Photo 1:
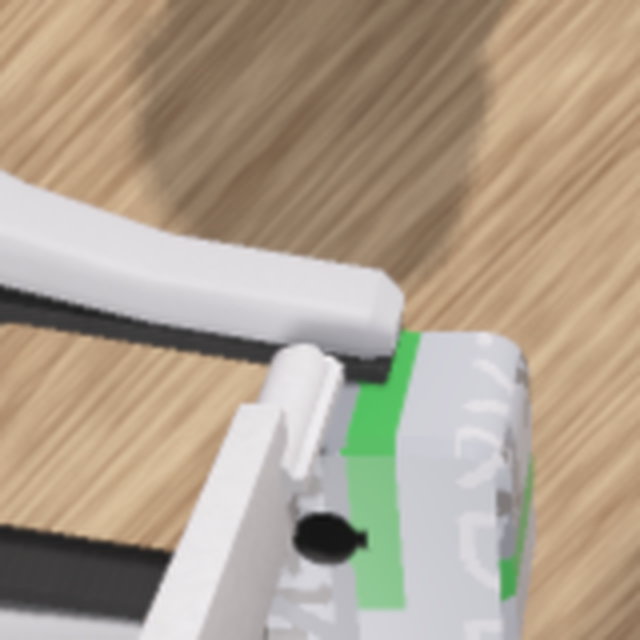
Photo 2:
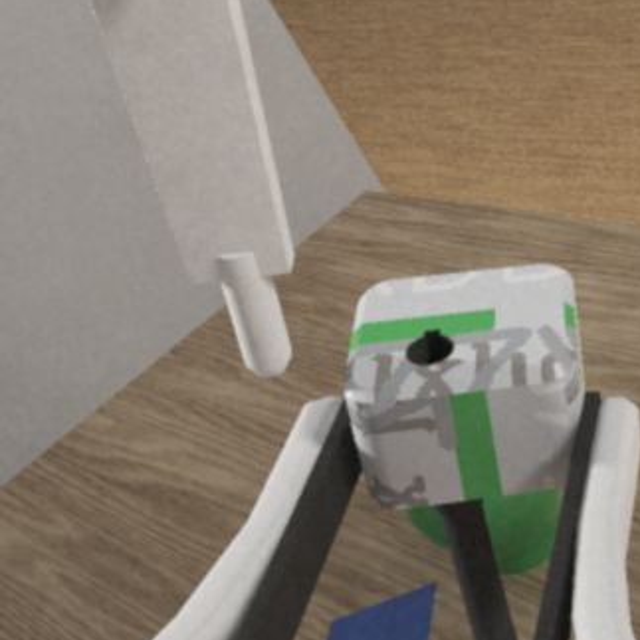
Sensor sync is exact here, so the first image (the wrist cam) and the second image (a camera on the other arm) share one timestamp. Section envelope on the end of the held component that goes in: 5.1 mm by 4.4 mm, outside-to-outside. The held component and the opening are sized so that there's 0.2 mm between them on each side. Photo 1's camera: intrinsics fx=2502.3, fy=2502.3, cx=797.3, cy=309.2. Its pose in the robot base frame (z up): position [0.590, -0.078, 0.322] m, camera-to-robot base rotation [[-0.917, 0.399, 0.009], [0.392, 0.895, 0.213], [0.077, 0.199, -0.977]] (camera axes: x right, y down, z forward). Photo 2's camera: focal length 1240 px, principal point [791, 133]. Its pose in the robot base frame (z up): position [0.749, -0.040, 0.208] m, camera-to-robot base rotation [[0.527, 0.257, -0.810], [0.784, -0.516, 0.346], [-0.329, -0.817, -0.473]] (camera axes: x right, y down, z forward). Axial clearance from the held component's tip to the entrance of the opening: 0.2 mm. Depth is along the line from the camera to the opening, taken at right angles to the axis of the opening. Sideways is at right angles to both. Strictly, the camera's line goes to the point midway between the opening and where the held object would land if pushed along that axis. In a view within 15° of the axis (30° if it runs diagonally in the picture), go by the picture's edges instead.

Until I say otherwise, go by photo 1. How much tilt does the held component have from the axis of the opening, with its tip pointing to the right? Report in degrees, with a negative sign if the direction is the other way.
1

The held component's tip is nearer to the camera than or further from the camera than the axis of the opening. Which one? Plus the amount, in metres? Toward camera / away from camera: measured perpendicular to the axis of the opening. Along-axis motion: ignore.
0.0148 m nearer

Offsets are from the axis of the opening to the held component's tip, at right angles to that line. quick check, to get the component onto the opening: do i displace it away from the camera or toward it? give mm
away from the camera, 14.8 mm

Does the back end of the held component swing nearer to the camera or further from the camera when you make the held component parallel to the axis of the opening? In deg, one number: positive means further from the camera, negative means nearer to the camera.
0

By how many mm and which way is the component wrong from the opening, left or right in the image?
5.0 mm left

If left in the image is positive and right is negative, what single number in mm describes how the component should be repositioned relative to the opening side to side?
-5.0 mm
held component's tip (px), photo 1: [305, 361]
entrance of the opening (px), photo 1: [324, 538]
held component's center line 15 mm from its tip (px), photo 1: [262, 480]
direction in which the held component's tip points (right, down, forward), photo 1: [0.02, -0.51, 0.86]
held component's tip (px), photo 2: [271, 367]
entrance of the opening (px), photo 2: [430, 349]
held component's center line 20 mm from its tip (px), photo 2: [225, 205]
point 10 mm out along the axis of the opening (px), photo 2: [415, 271]
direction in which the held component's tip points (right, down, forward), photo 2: [-0.01, 0.85, 0.53]
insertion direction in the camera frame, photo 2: [0.00, 0.86, 0.51]
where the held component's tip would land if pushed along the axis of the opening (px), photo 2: [272, 368]
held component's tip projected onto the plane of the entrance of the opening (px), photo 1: [306, 360]

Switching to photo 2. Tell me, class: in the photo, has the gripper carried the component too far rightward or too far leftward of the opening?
It has carried it too far leftward.
